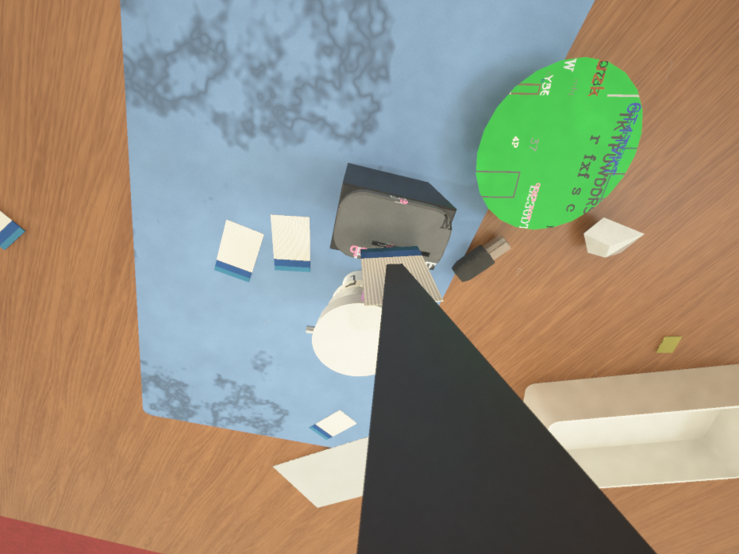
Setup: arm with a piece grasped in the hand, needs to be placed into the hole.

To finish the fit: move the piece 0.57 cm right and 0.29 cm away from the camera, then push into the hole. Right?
Not yet. Tilt the piece's rear end 3° toward the camera, pivoting on its tip. Roll it 16° clockwise, as seen from its rear end. Then make that move, and slide it straight in.
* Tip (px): (388, 248)
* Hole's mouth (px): (401, 249)
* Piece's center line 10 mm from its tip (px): (391, 257)
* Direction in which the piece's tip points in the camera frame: [-0.03, -0.50, 0.87]
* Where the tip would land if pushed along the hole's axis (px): (388, 246)
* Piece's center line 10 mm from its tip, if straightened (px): (390, 256)
